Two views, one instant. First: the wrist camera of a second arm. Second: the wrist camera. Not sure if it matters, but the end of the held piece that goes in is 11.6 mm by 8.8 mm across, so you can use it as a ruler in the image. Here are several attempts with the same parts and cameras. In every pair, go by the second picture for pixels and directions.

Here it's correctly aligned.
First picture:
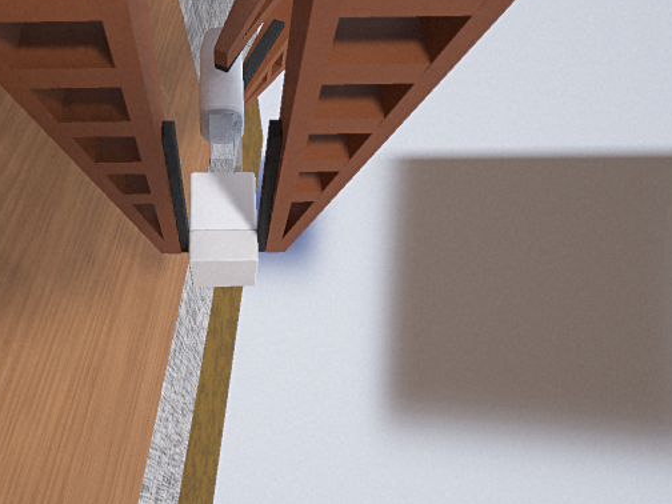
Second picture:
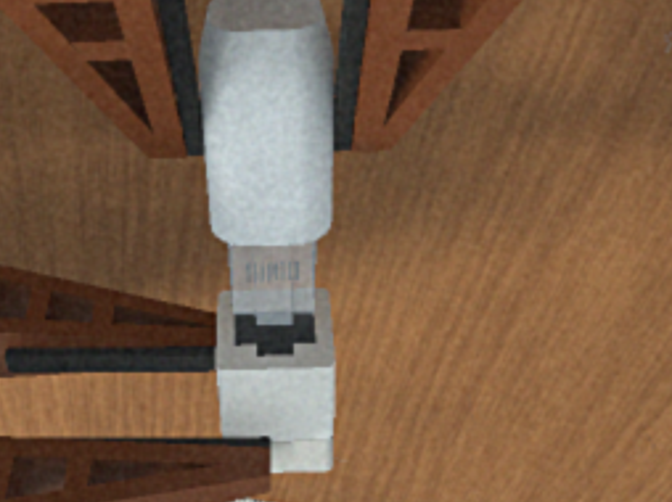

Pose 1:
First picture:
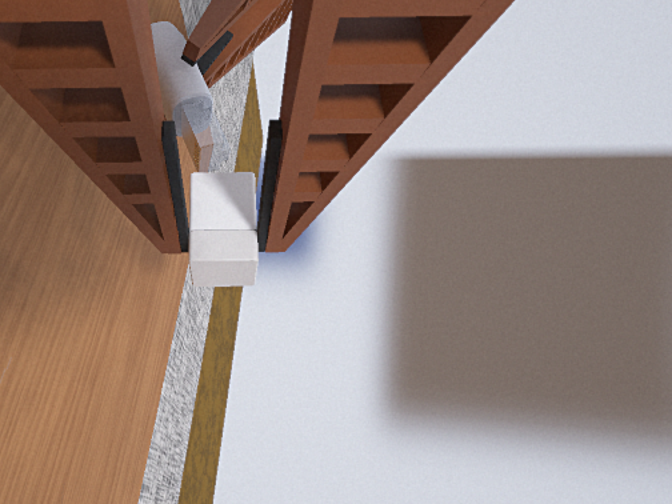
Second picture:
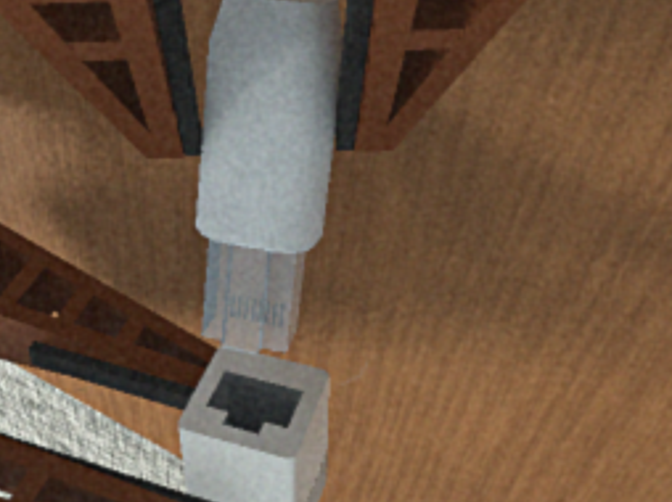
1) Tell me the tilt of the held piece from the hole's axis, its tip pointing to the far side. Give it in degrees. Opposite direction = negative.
-19
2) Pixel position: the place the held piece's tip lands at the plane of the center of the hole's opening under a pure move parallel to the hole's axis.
(251,379)

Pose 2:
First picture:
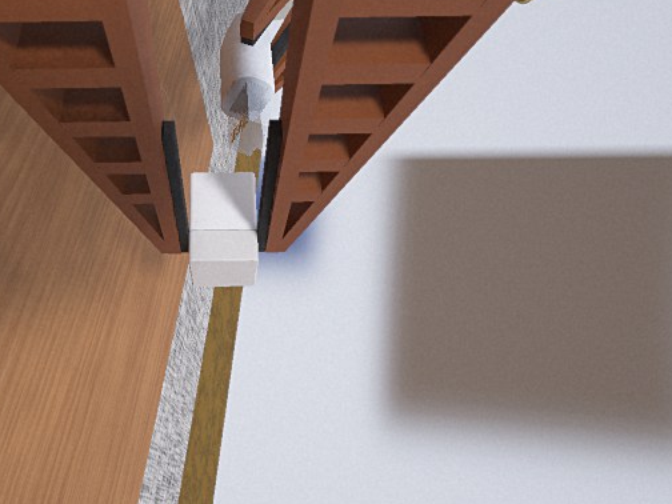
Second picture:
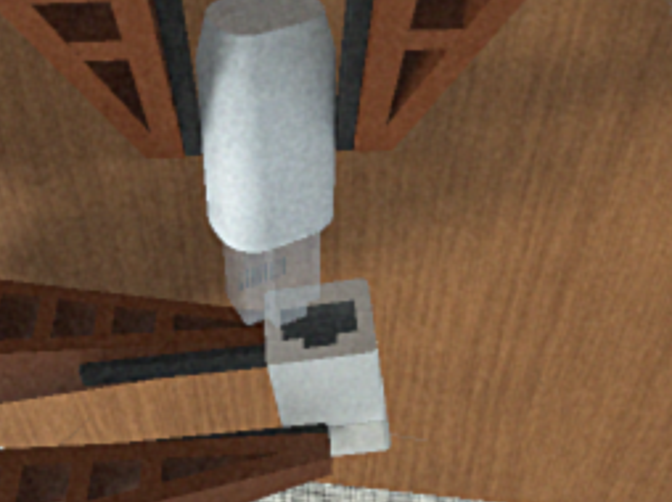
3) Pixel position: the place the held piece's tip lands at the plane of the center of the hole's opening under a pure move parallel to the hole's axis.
(287,358)
